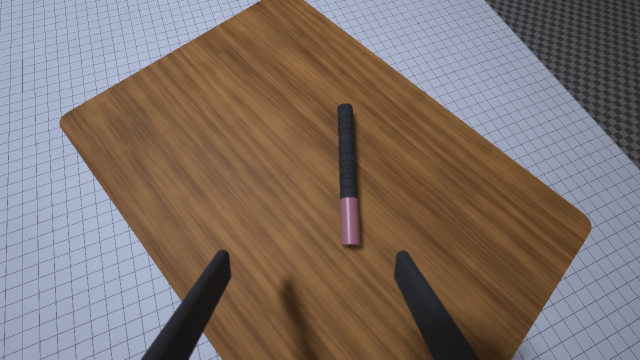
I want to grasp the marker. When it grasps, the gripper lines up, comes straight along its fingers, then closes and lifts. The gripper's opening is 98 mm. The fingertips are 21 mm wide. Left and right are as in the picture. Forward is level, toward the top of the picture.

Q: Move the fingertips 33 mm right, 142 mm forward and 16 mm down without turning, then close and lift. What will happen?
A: The fingers miss it, and close on air.

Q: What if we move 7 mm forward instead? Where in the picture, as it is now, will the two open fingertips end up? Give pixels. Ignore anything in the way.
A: (232, 251) and (392, 252)
